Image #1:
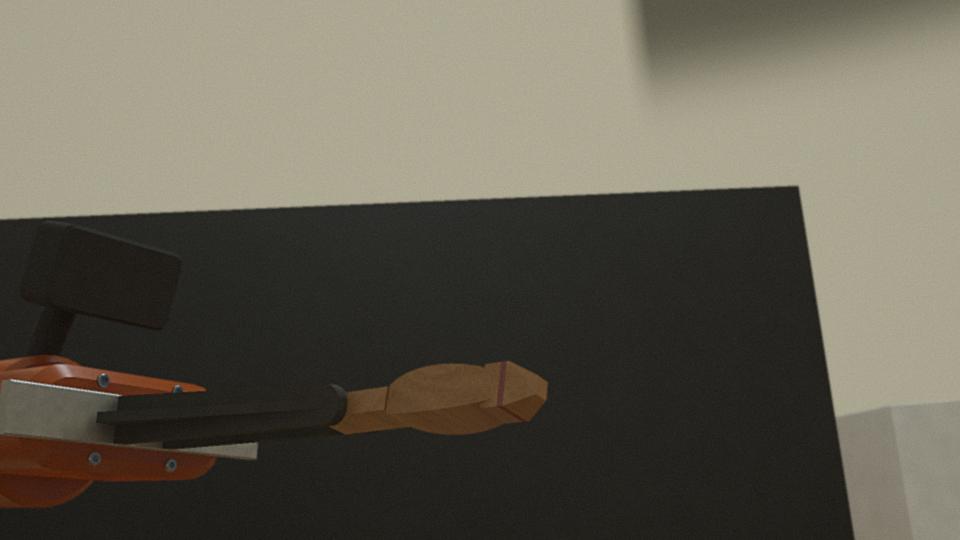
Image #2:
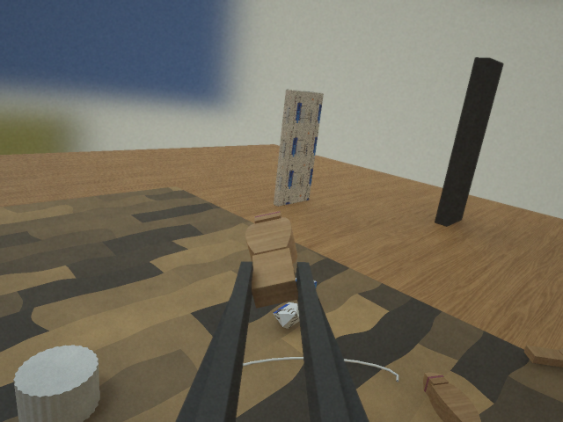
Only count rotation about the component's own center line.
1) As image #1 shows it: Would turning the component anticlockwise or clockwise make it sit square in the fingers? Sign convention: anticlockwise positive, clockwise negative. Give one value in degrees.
13

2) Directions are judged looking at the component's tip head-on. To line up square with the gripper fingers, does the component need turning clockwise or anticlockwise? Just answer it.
Anticlockwise
